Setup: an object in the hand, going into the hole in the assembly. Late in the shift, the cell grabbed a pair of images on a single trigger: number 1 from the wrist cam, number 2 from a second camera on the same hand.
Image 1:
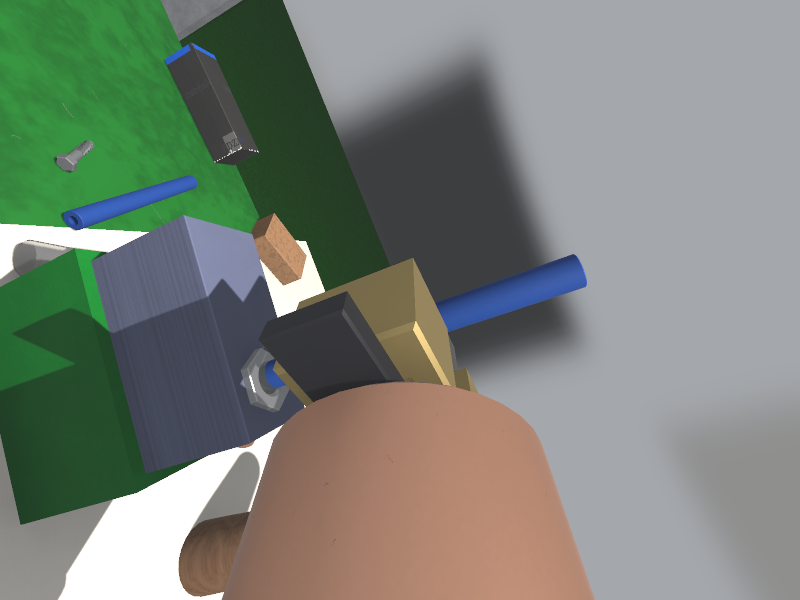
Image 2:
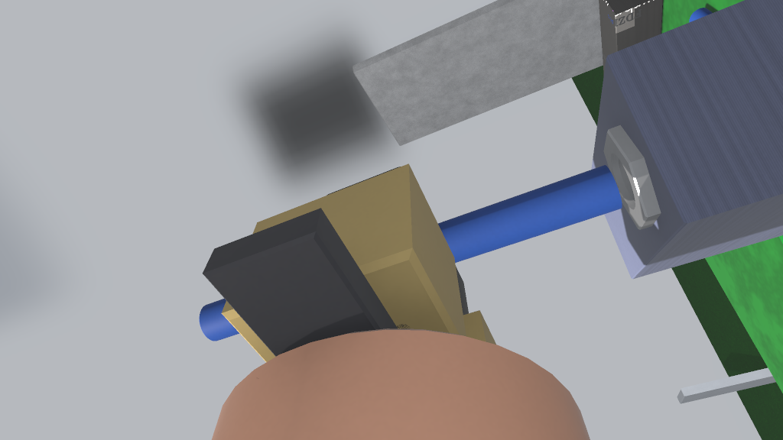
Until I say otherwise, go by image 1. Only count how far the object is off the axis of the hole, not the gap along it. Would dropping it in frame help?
Yes

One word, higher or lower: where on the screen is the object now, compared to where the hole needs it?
higher
